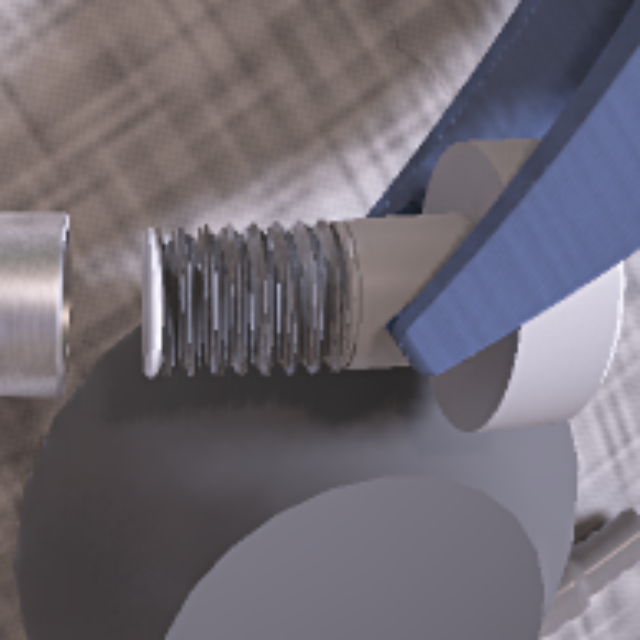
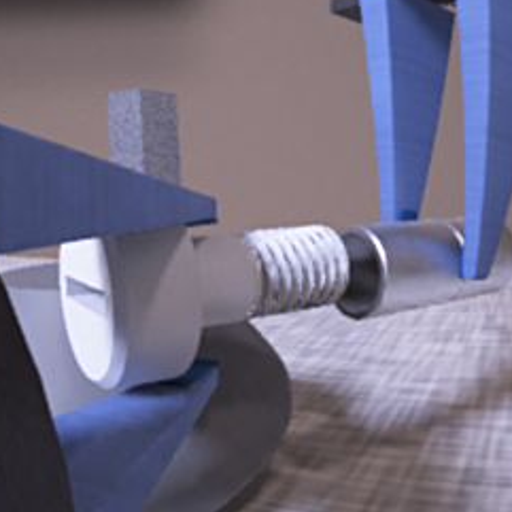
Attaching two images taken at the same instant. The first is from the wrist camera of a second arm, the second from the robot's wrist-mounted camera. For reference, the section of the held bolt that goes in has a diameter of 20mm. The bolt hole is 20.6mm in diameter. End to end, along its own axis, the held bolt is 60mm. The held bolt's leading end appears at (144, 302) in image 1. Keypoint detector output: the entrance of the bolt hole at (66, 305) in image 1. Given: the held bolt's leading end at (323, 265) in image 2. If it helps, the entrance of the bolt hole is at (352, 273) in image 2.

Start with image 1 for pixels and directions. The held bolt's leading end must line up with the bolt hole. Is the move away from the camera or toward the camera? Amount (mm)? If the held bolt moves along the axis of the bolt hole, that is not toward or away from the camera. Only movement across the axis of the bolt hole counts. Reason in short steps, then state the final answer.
Image 1: tip at (144, 302), bolt hole at (66, 305)
Image 2: tip at (323, 265), bolt hole at (352, 273)
Let g be the gap along the axis, d the offset away from image 1's camera, and s the offset downward in image 1
s ≈ -0.4 mm
In image 1 it looks 10.2 mm out along the axis: 1.0 g + 0.05 d = 10.2
In image 2 it looks -2.7 mm across the axis (down is positive): 0.92 d - 0.4 s = -2.7
Solving: g = 10.4 mm, d = -3.1 mm
Answer: away, 3.1 mm
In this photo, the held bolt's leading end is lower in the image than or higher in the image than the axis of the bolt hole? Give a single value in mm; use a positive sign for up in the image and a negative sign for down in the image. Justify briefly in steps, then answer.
Tip at (144, 302), bolt hole at (66, 305)
Gap along the axis ≈ 10.4 mm
Pushed straight in, it lands at (65, 302)
Its miss has a component of 2.9 px up in the image
Scale that way ≈ 7.62 px/mm
Offset = 2.9 / 7.62 = 0.4 mm
Answer: 0.4
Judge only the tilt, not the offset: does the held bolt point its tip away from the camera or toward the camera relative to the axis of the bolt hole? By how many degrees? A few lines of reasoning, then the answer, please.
Tip at (144, 302)
30 mm back along its center line: (367, 293)
If it were straight, that would be at (368, 299)
The difference has a component of 1.2 px away from the camera
At about 1.98 px/mm, that's 1.2 / 1.98 = 0.6 mm
Its tail end leans asin(0.6 / 30) = 1° that way, so its tip points toward the camera
Answer: toward, 1 degree
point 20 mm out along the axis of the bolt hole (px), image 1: (215, 305)
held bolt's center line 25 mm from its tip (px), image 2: (237, 277)
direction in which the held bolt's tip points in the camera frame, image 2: [0.88, -0.03, 0.47]
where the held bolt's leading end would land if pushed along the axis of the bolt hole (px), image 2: (355, 262)
